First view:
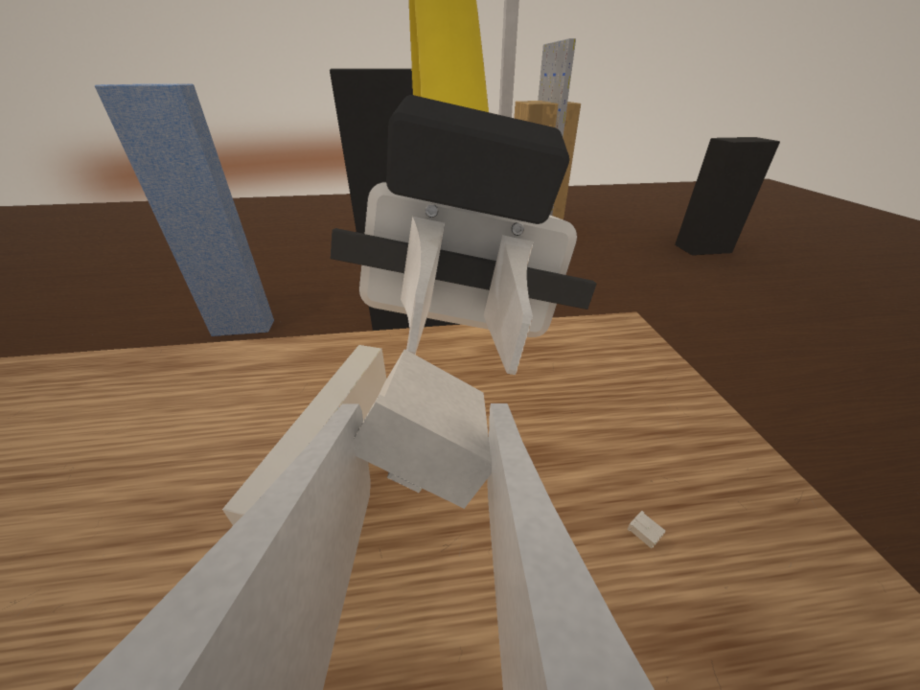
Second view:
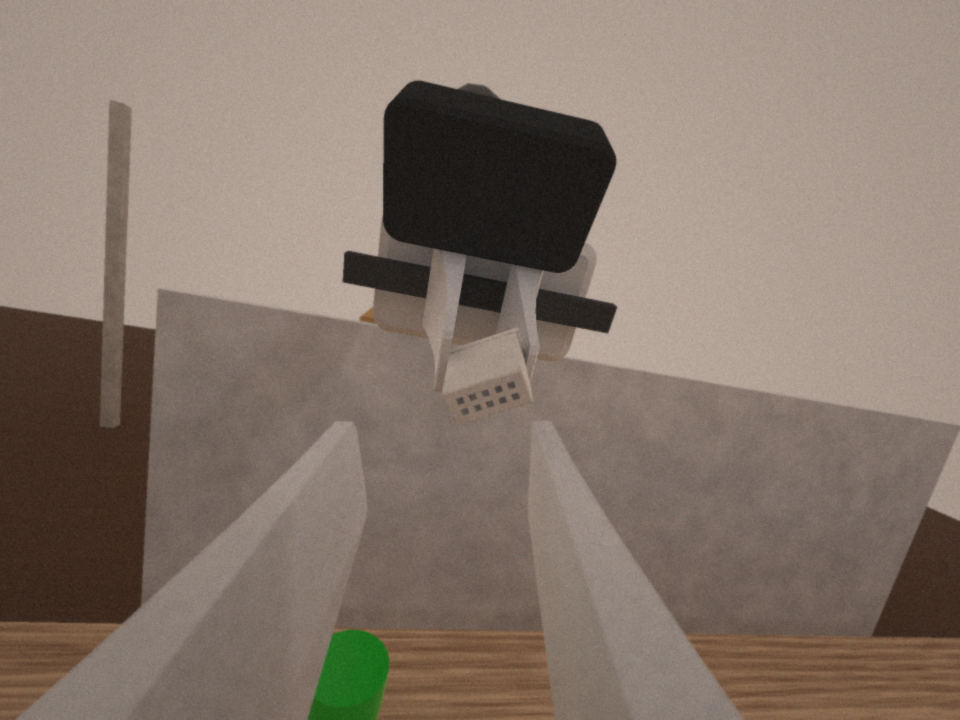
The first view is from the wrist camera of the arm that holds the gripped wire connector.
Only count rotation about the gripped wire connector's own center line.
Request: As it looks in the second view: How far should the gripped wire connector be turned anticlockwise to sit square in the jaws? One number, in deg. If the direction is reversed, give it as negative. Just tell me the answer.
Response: -31

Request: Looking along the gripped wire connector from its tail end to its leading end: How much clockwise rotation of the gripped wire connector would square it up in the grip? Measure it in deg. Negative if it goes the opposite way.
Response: -31

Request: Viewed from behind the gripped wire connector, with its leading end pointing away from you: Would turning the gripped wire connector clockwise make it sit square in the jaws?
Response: no
